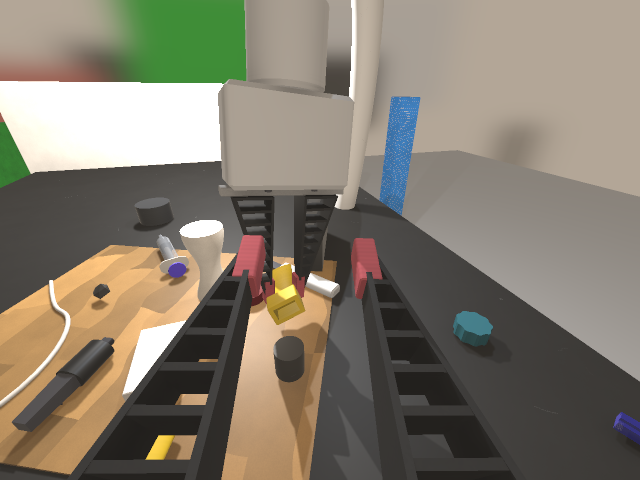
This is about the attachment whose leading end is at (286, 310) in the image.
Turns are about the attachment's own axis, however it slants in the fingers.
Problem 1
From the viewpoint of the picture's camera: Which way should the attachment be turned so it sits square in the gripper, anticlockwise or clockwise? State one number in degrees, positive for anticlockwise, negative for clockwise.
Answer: -27
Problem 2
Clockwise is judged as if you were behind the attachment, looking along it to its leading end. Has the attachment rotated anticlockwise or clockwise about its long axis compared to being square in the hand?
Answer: Clockwise
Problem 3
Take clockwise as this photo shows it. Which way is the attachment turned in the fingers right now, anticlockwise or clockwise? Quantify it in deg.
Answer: 27° anticlockwise
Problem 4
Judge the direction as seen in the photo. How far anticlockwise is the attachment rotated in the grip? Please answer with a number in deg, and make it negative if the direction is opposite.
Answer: 27
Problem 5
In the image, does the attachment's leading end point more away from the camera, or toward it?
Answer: Toward
